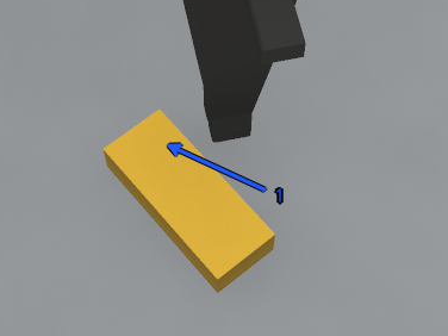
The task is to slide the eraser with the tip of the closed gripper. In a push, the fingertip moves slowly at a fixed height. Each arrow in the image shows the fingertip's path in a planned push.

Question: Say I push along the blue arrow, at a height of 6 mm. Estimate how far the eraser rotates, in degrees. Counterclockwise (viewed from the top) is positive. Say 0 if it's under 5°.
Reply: 9
